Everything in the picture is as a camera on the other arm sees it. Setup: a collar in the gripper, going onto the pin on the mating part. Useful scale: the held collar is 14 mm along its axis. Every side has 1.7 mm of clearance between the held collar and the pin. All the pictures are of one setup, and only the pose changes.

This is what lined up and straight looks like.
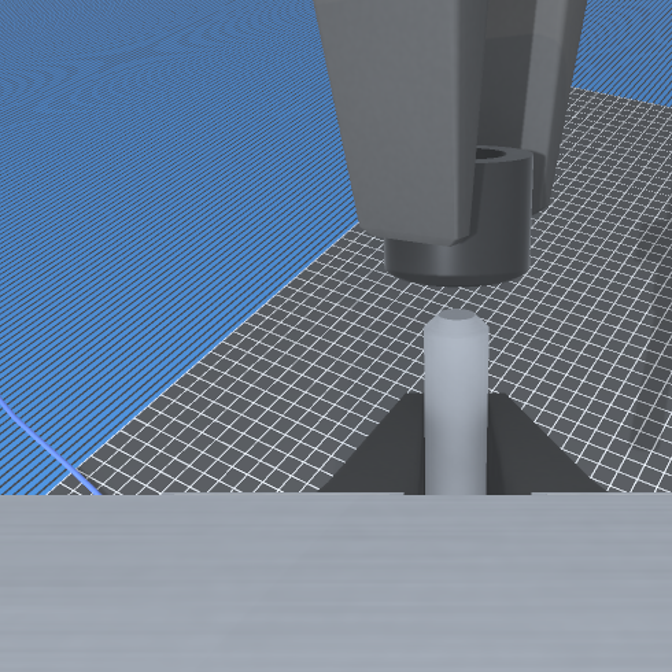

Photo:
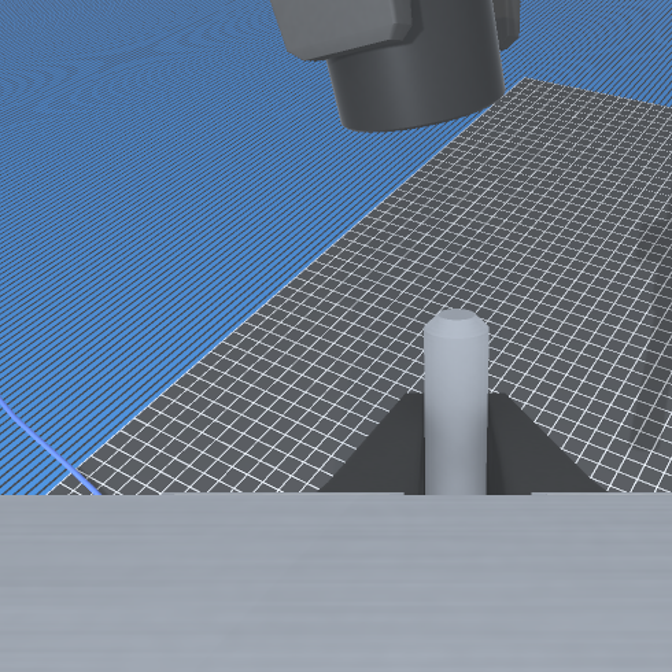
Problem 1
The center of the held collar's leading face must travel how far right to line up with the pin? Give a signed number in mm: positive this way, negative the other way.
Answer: 3.8
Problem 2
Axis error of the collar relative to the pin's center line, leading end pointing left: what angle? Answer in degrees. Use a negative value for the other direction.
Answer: -11
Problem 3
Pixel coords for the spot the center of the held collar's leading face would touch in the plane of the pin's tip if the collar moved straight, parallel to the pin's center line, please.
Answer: (424, 334)
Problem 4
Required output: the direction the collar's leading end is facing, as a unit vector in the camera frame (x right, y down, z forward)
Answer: [0.18, 0.87, 0.45]

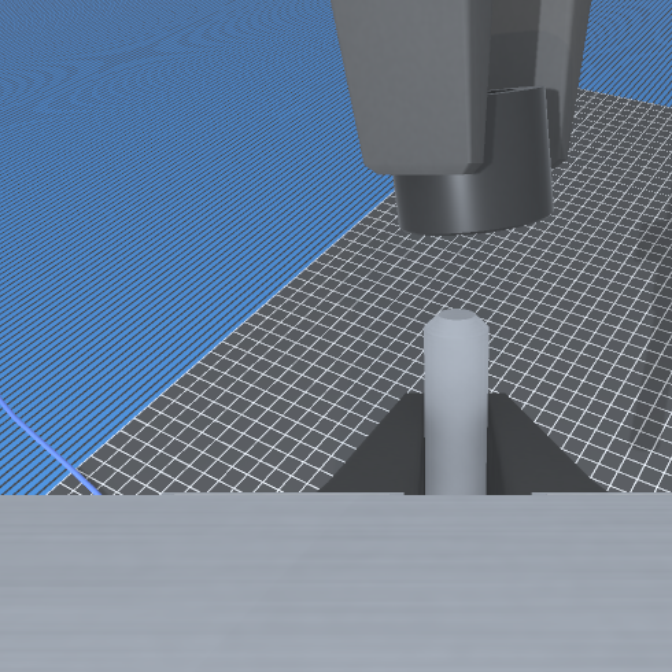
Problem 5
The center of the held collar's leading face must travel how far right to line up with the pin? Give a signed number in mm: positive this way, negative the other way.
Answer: -2.2
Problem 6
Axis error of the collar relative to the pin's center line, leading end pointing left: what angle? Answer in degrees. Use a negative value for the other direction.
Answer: -6
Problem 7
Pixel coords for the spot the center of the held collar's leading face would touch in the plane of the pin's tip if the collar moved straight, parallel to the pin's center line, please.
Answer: (474, 326)
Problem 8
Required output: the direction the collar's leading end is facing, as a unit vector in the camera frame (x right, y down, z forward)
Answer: [0.11, 0.95, 0.29]

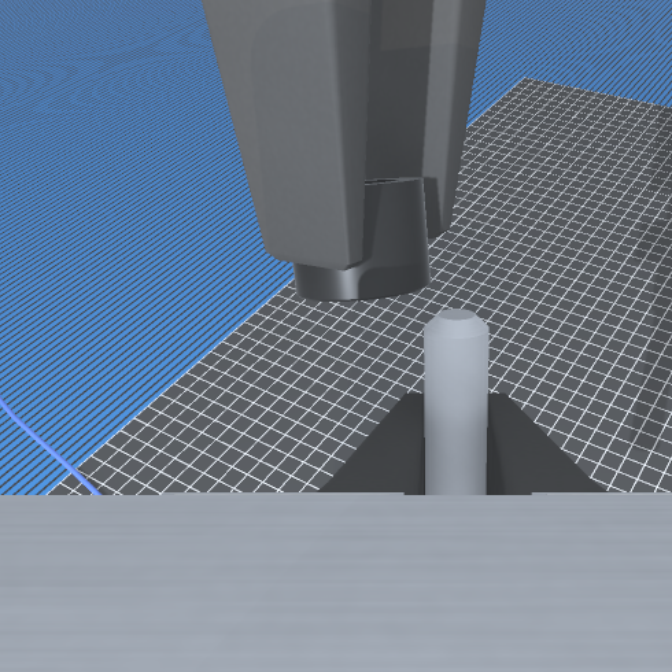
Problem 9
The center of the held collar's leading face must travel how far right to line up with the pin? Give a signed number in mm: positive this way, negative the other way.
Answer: 11.6
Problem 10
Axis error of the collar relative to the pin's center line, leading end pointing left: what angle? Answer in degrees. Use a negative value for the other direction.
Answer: -4
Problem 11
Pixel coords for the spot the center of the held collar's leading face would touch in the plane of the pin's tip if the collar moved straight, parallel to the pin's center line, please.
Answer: (364, 298)
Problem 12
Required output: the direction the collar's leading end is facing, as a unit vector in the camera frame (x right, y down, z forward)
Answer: [0.07, 0.97, 0.22]

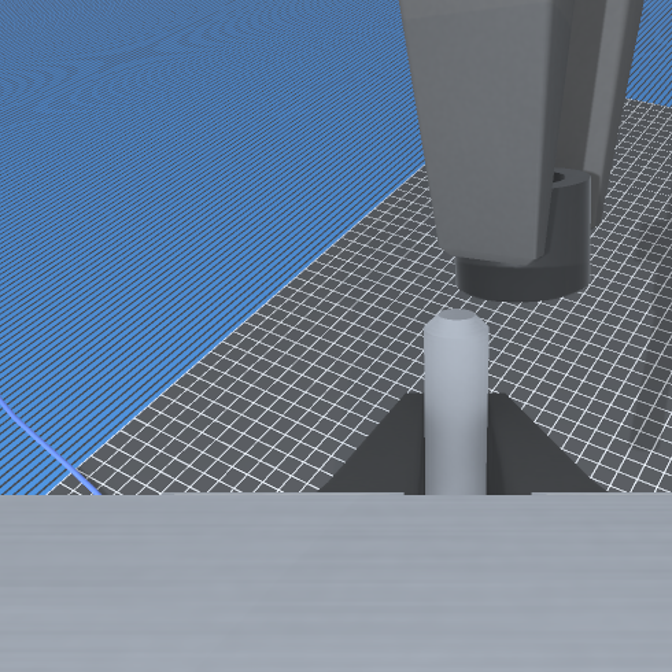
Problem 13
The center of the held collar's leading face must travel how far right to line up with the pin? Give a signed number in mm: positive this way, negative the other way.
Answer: -8.3
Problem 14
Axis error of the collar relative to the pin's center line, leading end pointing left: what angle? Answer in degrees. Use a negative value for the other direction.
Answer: -3
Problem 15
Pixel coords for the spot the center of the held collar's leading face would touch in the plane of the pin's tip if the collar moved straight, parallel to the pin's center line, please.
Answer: (522, 296)
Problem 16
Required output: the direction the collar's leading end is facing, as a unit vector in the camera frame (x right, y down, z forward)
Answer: [0.06, 0.94, 0.33]

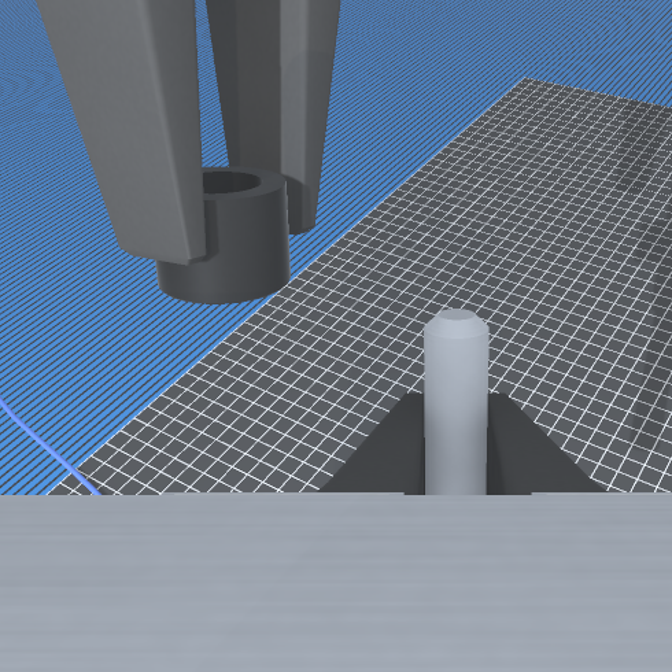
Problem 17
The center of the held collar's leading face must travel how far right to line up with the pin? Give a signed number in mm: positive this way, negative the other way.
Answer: 29.4
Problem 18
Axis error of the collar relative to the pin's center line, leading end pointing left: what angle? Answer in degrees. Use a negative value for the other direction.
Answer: 1
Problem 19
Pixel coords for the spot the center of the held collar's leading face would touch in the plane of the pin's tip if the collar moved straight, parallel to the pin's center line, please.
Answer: (226, 287)
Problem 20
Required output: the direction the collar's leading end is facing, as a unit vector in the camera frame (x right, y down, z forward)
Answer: [-0.03, 0.91, 0.41]

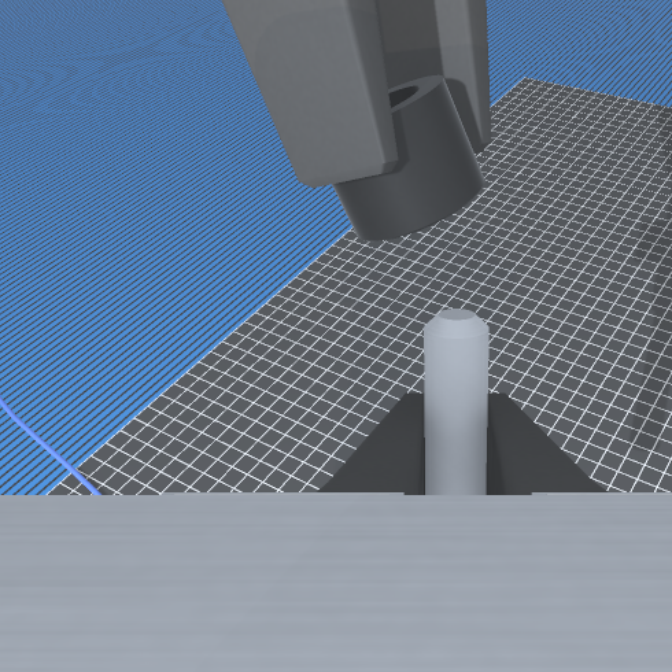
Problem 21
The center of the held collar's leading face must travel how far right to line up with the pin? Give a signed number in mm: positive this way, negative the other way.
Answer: 4.4
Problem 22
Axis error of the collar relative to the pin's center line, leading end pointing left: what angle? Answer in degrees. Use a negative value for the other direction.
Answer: -23
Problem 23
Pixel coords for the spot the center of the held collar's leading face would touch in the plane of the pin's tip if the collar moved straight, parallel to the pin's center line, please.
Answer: (421, 298)
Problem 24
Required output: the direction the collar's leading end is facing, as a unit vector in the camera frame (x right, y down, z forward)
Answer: [0.38, 0.83, 0.41]

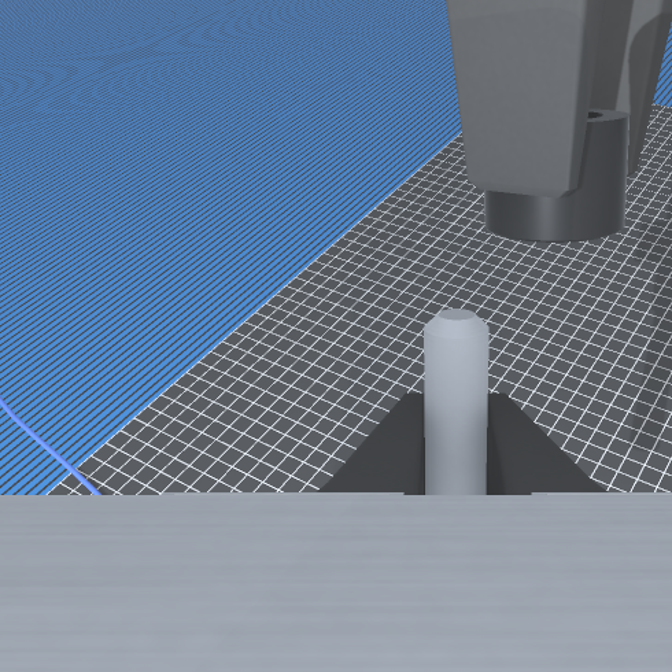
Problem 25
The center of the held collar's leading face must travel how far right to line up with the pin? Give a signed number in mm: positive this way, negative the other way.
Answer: -11.8
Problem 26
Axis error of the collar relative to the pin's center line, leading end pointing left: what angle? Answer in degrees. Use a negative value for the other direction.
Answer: -2
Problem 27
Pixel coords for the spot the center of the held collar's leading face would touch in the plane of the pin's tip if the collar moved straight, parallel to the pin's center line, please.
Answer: (550, 299)
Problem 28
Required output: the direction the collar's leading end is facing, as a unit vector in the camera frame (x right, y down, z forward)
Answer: [0.03, 0.94, 0.34]
